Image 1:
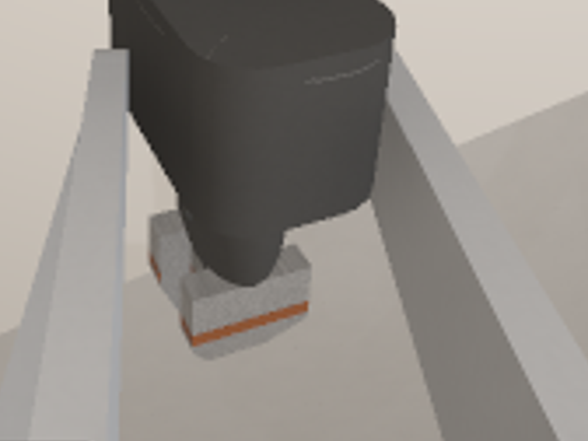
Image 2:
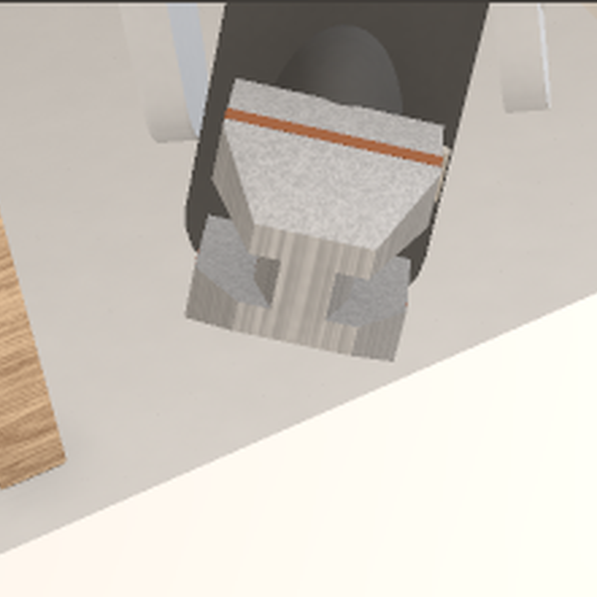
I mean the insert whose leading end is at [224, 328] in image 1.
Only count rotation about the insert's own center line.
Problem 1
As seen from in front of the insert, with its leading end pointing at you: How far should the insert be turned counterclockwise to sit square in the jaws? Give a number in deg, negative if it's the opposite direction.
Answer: 19.7
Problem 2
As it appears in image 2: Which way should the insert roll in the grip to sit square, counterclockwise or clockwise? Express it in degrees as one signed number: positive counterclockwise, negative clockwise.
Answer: 19.7
